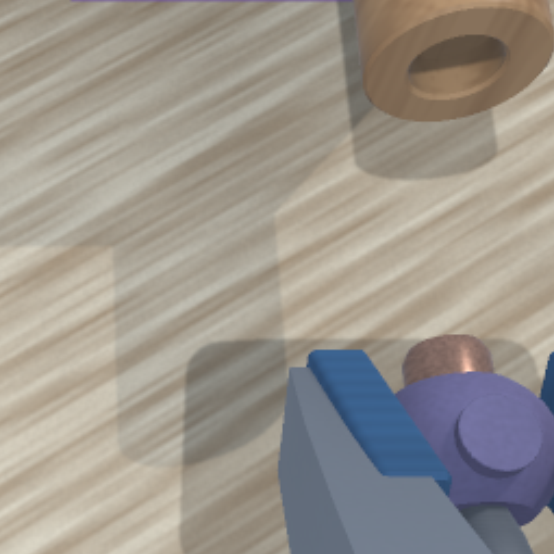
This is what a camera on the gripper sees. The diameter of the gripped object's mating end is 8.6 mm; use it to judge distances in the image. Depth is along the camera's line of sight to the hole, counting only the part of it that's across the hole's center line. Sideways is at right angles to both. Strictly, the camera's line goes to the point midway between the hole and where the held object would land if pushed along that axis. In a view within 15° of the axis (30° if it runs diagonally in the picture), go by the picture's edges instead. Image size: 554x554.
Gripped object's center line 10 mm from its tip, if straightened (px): (456, 443)
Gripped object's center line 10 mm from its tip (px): (457, 441)
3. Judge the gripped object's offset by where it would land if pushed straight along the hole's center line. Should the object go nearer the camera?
Yes
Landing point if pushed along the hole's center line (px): (410, 96)
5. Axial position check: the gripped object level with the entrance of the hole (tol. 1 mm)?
No
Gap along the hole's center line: 30.9 mm
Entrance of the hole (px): (456, 68)
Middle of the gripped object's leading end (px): (444, 350)
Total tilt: 2.1°
